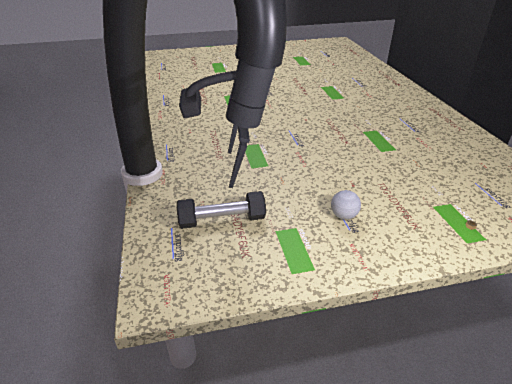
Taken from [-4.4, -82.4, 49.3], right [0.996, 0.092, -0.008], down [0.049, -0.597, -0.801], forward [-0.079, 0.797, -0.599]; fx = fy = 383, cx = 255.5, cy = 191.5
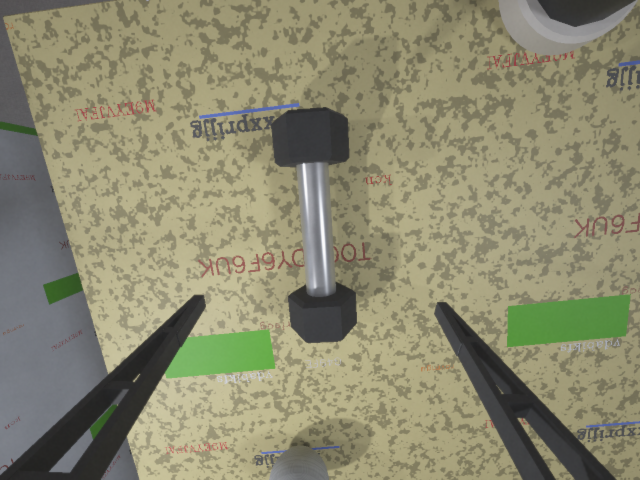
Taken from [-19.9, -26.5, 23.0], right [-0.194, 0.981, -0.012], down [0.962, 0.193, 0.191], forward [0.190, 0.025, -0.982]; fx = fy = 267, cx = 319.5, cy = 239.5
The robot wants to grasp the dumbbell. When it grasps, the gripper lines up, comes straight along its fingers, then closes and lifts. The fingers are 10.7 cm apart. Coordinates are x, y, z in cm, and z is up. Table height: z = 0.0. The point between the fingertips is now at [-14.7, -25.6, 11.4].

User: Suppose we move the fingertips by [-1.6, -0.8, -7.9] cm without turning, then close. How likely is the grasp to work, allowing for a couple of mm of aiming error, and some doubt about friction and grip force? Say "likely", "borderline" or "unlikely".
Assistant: unlikely

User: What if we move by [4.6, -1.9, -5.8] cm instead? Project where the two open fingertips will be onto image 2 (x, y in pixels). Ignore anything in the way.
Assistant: [206, 321] and [357, 326]
